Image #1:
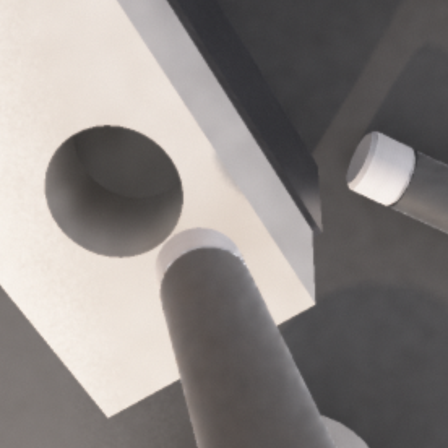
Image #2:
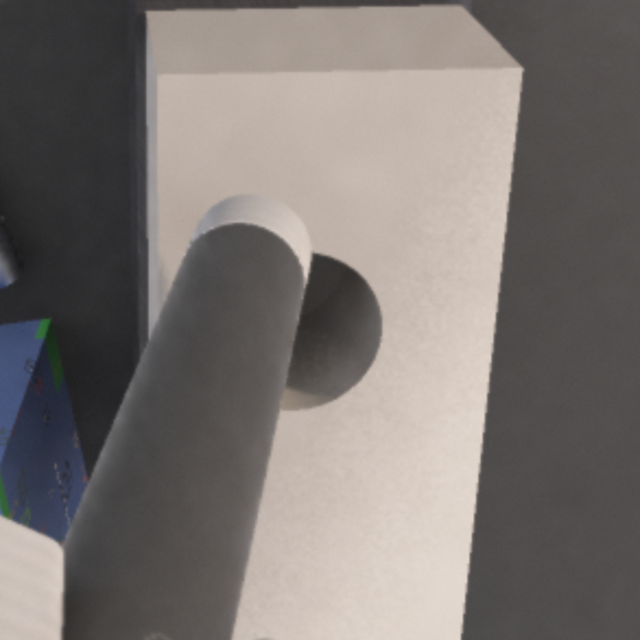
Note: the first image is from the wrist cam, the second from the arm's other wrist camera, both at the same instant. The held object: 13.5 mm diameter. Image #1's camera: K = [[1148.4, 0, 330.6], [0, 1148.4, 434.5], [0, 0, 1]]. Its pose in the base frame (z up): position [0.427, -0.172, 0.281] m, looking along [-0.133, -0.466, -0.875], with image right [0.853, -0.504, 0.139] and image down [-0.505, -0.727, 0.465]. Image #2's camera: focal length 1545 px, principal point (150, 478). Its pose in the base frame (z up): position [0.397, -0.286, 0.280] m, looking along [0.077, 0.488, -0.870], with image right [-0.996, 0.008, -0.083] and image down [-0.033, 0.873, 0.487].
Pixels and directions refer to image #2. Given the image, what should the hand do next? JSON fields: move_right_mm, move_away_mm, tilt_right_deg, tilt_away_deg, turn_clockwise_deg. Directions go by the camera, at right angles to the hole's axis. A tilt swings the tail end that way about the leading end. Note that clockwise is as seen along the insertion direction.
{"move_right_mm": 2.2, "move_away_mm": 15.5, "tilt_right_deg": 11, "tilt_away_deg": 4, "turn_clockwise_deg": 0}
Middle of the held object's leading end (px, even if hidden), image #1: (198, 269)
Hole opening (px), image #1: (114, 193)
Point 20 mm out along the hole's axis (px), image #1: (95, 243)
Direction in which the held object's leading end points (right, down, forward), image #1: [-0.22, -0.44, 0.87]
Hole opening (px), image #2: (296, 333)
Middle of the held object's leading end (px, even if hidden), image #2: (251, 249)
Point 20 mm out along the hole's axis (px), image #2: (319, 407)
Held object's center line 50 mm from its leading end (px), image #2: (189, 450)
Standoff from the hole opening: 9 mm
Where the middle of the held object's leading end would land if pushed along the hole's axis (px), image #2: (244, 223)
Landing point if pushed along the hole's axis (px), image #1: (202, 247)

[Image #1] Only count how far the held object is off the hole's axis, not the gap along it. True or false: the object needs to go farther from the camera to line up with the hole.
False

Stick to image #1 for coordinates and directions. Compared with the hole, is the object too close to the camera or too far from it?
Too far
